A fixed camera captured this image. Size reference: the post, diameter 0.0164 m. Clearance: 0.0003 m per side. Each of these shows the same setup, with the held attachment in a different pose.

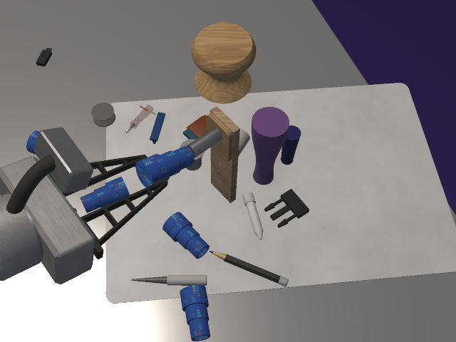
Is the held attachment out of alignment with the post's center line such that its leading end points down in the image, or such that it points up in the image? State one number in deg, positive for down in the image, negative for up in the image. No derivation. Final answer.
9
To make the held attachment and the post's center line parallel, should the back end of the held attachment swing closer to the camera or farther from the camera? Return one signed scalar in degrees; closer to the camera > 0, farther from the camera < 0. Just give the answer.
-12

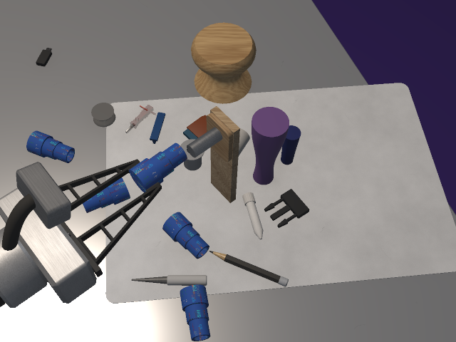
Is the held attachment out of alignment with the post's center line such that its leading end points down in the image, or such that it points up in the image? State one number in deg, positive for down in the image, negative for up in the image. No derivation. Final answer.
-2
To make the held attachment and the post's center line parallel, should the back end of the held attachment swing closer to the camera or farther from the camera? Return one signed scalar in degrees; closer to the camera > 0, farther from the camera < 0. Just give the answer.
2

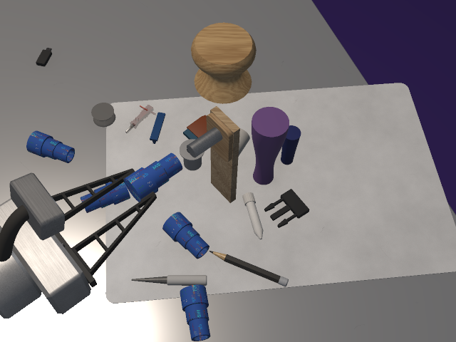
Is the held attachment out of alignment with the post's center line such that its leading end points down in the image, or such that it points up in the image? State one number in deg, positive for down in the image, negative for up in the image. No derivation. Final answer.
0
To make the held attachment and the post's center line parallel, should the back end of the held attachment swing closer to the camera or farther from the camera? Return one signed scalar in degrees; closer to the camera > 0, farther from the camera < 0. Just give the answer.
0

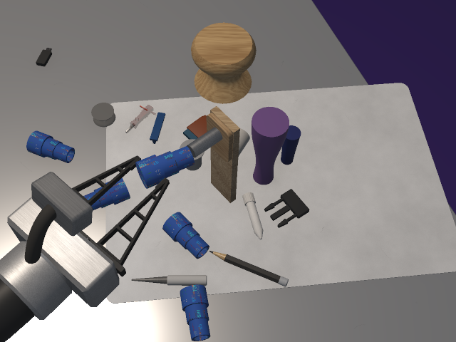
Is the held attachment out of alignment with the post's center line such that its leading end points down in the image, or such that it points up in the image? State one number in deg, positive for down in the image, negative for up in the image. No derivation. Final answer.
11
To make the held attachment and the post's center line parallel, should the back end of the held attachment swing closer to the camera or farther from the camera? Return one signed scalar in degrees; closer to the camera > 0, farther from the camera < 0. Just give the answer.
6

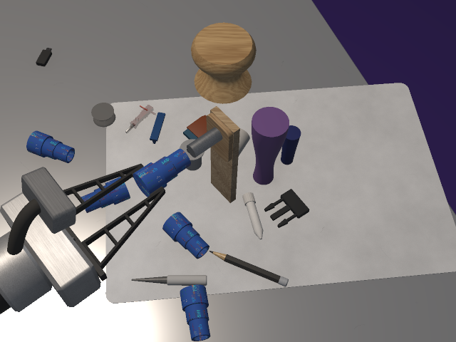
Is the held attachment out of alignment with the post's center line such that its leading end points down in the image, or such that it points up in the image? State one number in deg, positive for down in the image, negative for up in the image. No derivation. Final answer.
0
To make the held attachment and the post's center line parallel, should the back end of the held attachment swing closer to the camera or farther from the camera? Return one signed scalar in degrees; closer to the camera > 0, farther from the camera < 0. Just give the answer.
-1

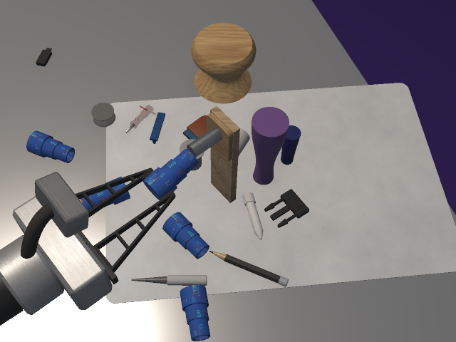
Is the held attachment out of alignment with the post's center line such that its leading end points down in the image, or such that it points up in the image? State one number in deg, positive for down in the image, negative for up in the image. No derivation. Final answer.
-7
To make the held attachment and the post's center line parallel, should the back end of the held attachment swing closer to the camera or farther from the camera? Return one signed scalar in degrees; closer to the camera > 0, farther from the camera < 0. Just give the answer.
6

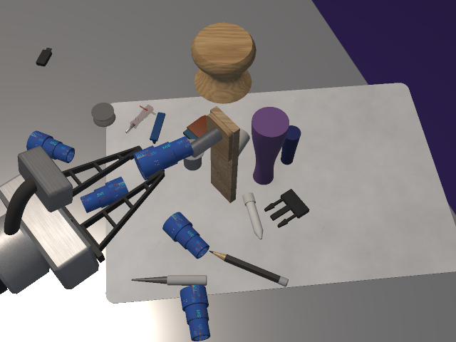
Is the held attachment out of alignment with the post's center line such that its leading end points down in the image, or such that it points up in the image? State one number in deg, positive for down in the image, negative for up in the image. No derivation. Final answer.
10
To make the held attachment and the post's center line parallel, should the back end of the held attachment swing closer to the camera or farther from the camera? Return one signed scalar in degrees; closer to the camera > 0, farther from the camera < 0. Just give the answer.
7

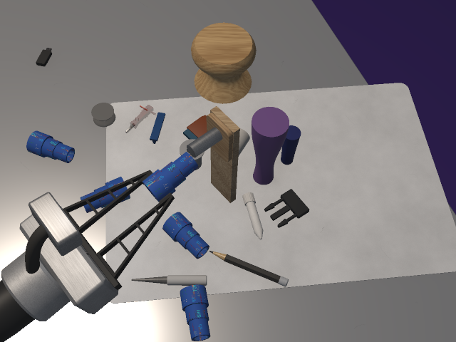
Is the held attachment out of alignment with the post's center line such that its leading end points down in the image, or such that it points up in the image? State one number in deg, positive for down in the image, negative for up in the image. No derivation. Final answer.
-5
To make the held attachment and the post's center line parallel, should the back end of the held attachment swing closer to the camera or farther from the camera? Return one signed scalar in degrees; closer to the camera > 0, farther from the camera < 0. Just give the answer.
10
